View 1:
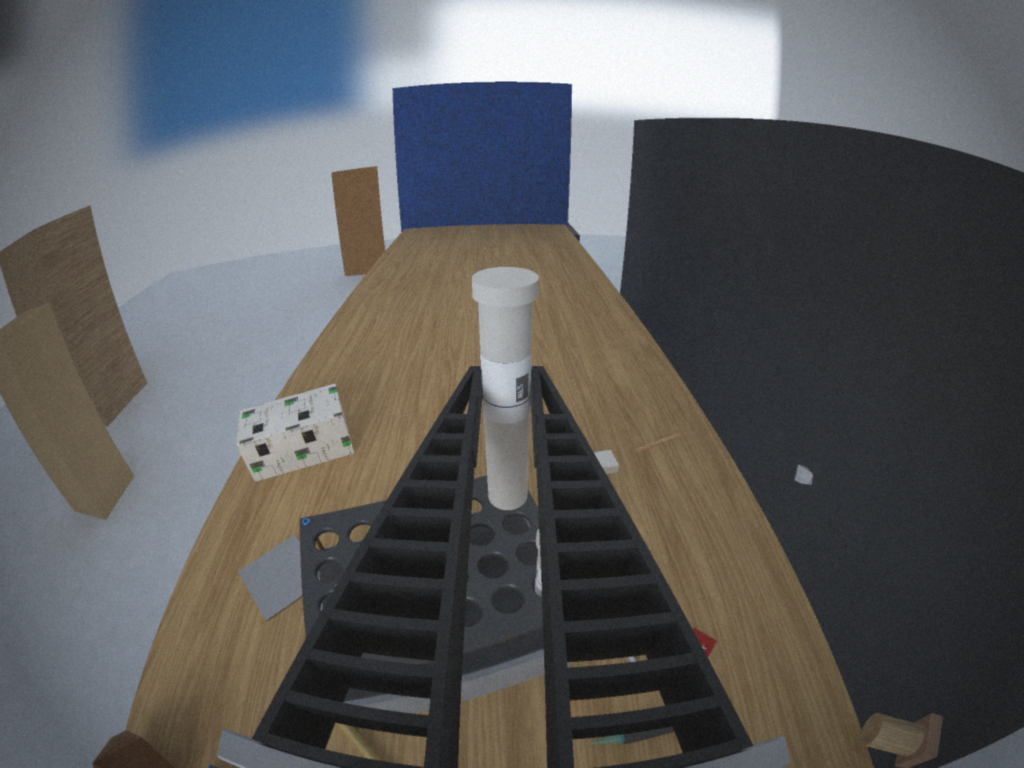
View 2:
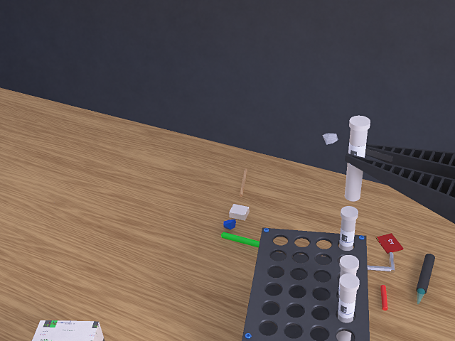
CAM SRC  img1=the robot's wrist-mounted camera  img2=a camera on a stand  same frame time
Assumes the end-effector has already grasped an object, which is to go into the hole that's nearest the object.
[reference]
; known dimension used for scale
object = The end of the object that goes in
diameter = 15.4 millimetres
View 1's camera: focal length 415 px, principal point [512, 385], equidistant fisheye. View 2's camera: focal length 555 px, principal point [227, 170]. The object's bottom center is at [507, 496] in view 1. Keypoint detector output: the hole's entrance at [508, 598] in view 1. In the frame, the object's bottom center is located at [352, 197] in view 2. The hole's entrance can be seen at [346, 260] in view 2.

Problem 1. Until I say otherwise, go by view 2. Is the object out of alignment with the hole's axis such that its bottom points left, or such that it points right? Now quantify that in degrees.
0°

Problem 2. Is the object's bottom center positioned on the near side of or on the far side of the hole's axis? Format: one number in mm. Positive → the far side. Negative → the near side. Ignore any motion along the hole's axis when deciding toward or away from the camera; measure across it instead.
1

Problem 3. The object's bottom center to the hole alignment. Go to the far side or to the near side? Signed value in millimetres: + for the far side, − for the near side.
-1

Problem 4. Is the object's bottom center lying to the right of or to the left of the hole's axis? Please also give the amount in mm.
0 mm
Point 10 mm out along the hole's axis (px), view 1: [507, 590]
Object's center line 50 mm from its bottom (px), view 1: [506, 394]
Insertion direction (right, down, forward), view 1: [0.00, 0.83, 0.56]
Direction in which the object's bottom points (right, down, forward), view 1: [0.00, 0.83, 0.56]
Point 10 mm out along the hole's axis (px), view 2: [346, 254]
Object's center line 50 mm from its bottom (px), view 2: [356, 156]
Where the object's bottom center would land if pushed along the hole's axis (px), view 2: [345, 260]
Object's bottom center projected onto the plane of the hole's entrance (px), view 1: [509, 597]

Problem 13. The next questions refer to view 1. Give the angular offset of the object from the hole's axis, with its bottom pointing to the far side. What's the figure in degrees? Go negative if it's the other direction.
0

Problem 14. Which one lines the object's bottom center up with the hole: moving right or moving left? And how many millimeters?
Left, 1 mm

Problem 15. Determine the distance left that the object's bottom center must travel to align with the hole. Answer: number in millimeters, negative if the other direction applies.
1
